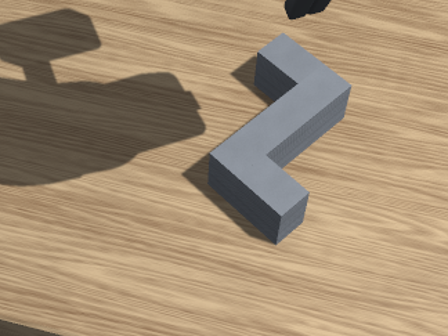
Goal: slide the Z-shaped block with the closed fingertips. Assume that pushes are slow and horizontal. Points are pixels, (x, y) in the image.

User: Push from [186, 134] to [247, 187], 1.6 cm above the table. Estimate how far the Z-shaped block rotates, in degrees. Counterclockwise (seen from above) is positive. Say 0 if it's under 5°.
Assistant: 30
